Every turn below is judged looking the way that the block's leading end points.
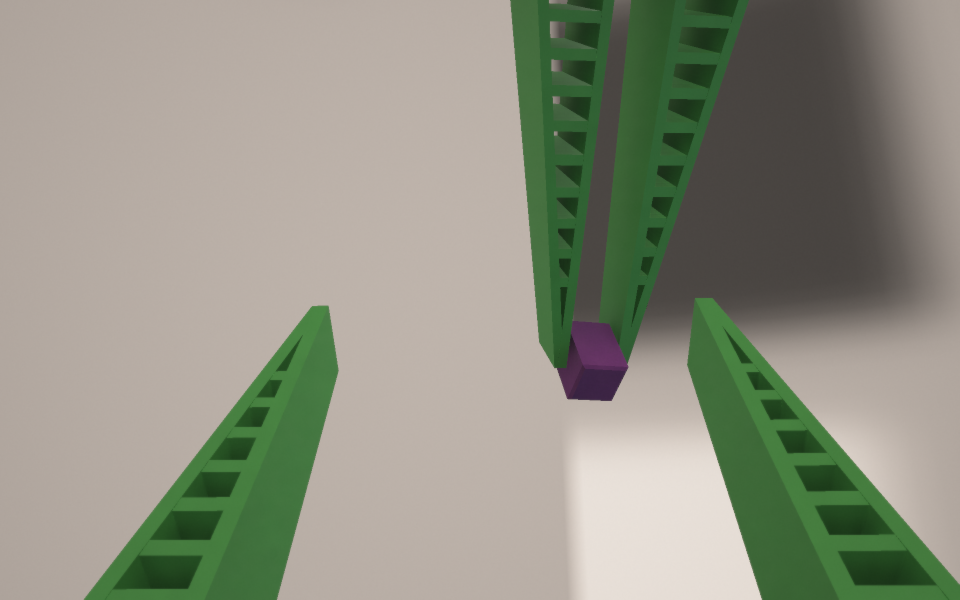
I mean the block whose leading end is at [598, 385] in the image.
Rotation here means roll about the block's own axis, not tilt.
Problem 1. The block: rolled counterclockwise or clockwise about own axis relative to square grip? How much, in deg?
Counterclockwise, 7.8°
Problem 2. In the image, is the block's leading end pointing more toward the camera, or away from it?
Toward
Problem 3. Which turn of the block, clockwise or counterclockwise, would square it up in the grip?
Clockwise
